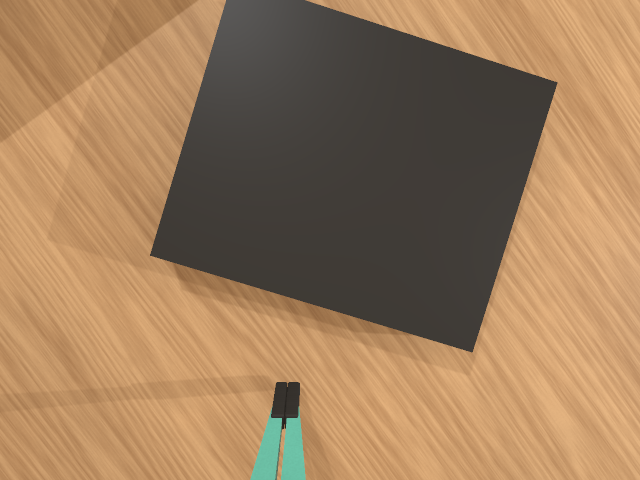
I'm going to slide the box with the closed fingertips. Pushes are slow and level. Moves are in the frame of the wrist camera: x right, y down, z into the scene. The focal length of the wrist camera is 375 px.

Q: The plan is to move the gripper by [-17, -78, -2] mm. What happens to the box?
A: It slides, and turns clockwise by about 15° (seen from above).

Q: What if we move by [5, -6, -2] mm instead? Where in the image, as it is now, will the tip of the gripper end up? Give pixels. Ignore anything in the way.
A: [298, 377]
